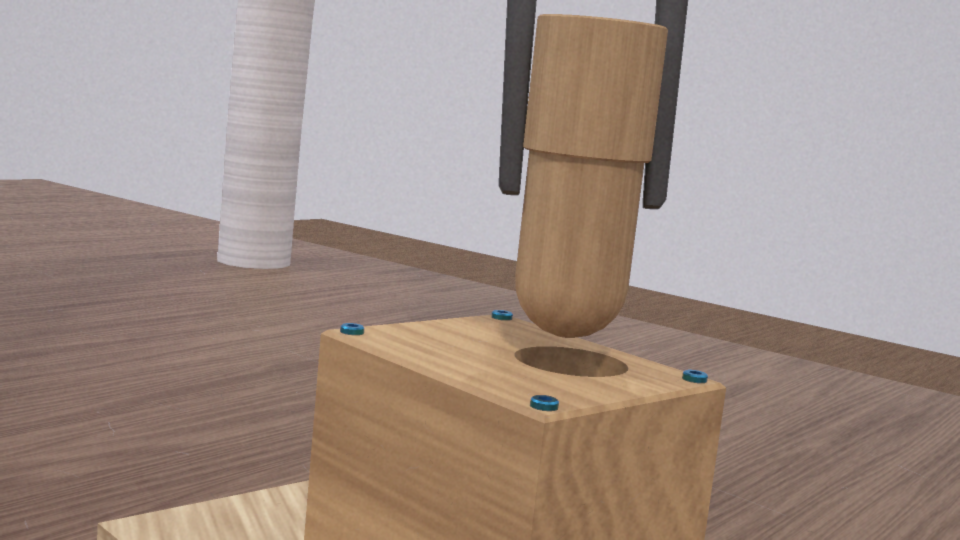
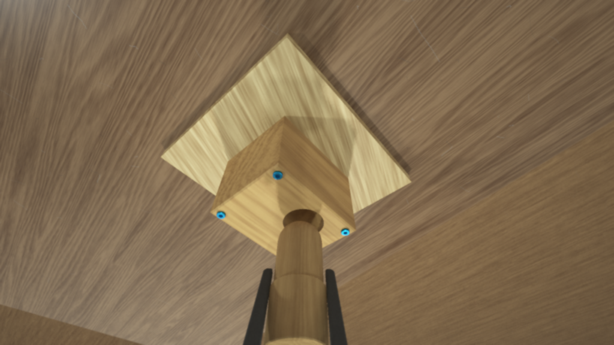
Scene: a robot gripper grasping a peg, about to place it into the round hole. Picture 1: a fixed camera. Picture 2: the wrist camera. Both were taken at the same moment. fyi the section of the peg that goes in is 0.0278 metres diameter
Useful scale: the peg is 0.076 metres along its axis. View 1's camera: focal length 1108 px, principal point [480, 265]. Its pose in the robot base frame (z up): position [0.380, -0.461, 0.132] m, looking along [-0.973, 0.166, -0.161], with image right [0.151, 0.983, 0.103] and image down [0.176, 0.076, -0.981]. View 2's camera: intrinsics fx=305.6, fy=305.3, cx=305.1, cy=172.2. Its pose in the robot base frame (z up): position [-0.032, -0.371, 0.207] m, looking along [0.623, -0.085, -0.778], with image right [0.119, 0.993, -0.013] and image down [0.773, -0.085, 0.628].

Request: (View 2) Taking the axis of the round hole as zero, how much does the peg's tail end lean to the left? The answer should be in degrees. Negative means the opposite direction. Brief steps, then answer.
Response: Tip at [300, 226]
50 mm back along its center line: [297, 298]
If it were straight, that would be at [297, 298]
The difference has a component of 0.0 px to the left
At about 1.88 px/mm, that's 0.0 / 1.88 = 0.0 mm
Its tail end leans asin(0.0 / 50) = 0° that way
Answer: 0
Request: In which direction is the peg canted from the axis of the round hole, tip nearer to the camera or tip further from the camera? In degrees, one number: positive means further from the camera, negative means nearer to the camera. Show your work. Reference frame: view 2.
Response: If it were straight, the peg would be seen about 49° from end-on
It's seen about 49° from end-on
Its tail end leans 49 - 49 = 0°
Answer: 0
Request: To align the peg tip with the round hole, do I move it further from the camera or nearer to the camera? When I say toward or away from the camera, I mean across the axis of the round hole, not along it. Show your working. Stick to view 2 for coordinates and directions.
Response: View 2: tip at [300, 226], round hole at [303, 223]
View 1: tip at [565, 335], round hole at [571, 360]
Let g be the gap along the axis, d the offset away from view 2's camera, and s the offset to the right in view 2
s ≈ -1.9 mm
In view 2 it looks 2.3 mm out along the axis: 0.75 g + 0.66 d = 2.3
In view 1 it looks 6.1 mm out along the axis: 0.97 g - 0.23 d + 0.03 s = 6.1
Solving: g = 5.7 mm, d = -2.9 mm
Answer: further
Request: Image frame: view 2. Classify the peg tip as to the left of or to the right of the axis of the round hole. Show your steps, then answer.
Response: Tip at [300, 226], round hole at [303, 223]
Gap along the axis ≈ 5.6 mm
Pushed straight in, it lands at [300, 220]
Its miss has a component of 2.8 px to the left
Scale that way ≈ 1.48 px/mm
Offset = 2.8 / 1.48 = 1.9 mm
Answer: left
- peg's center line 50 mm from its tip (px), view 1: [589, 132]
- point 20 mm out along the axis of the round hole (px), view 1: [580, 281]
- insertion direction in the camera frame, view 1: [-0.10, 0.98, 0.16]
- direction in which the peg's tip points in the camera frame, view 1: [-0.10, 0.98, 0.16]
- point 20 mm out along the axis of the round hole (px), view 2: [302, 247]
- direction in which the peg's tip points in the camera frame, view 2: [0.01, -0.63, 0.78]
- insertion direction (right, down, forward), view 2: [0.01, -0.63, 0.78]
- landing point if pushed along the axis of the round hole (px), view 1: [562, 357]
